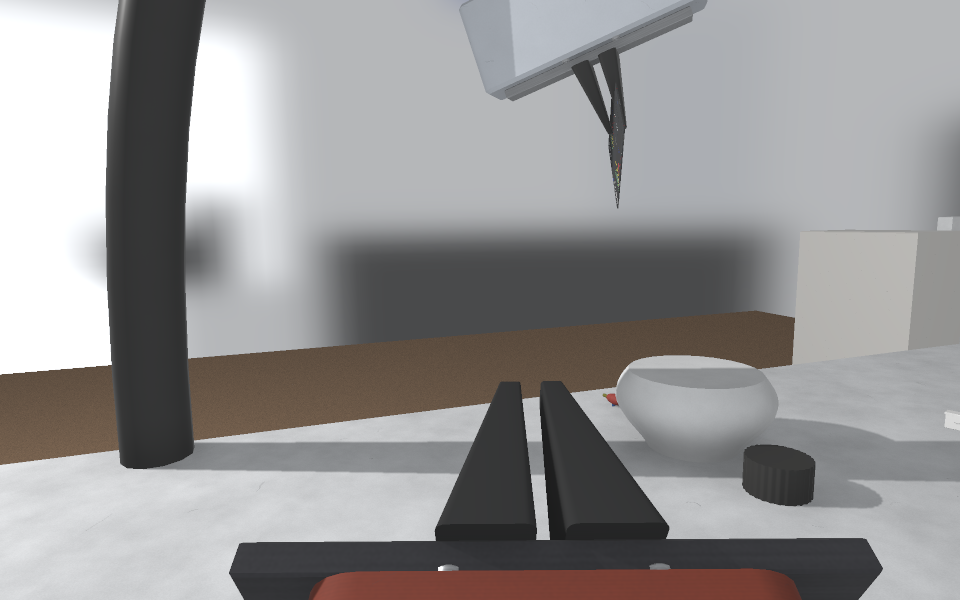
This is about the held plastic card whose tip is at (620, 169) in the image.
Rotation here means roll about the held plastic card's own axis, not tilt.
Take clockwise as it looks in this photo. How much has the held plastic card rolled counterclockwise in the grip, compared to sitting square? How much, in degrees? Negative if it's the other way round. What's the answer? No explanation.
-22
